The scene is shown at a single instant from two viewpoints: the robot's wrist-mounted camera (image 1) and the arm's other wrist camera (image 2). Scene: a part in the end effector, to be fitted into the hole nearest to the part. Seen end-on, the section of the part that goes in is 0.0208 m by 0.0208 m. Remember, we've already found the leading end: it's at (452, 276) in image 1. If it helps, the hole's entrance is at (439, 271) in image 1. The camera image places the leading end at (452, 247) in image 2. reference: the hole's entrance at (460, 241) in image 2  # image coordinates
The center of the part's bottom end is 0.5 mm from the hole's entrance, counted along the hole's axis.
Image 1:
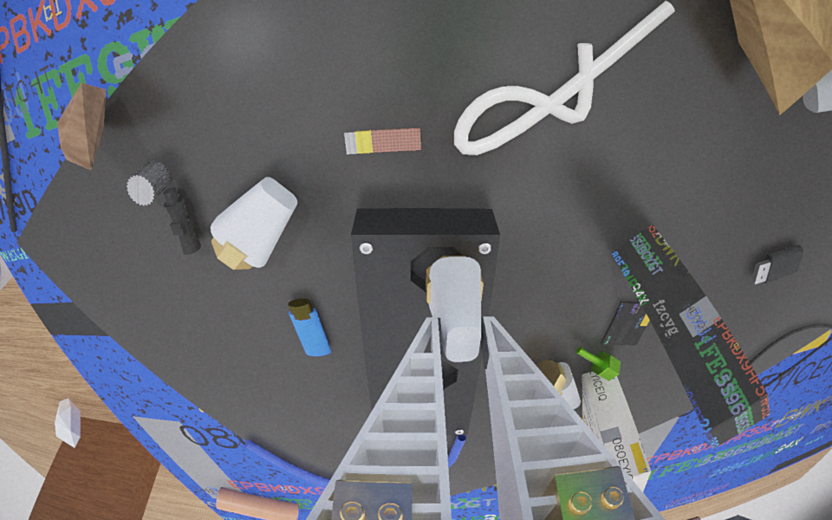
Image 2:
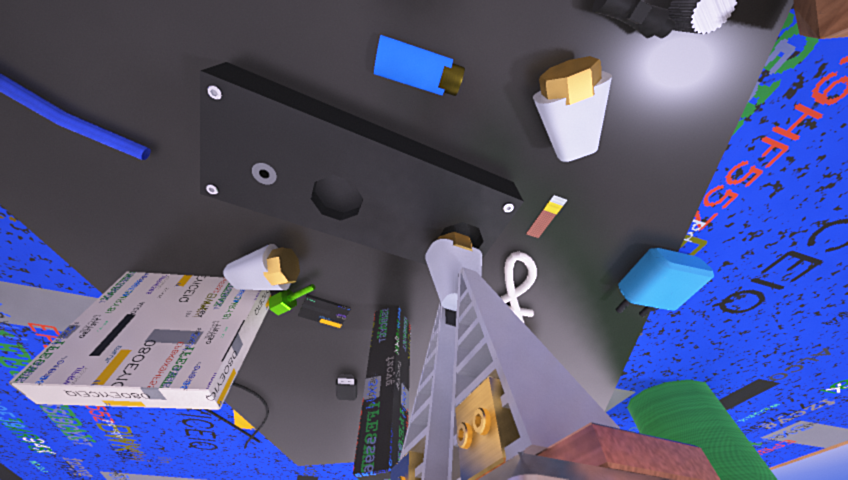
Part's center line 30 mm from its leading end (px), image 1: (460, 329)
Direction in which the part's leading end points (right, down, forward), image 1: [-0.03, -0.57, 0.82]
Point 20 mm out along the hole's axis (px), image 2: (464, 267)
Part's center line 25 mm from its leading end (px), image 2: (457, 282)
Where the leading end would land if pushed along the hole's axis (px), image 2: (452, 246)
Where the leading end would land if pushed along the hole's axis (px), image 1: (452, 275)
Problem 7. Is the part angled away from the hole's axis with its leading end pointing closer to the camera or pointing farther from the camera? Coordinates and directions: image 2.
Closer
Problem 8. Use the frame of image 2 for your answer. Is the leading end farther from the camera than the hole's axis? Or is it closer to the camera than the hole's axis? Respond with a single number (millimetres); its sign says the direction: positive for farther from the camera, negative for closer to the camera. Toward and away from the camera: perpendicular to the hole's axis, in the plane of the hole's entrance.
+3
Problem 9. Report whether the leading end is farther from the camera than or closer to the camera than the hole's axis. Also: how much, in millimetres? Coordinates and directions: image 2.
Farther, 3 mm
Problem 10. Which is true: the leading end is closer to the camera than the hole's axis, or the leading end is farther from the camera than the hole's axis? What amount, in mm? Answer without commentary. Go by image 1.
Farther, 3 mm
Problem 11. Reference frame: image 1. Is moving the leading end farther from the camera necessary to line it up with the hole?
No
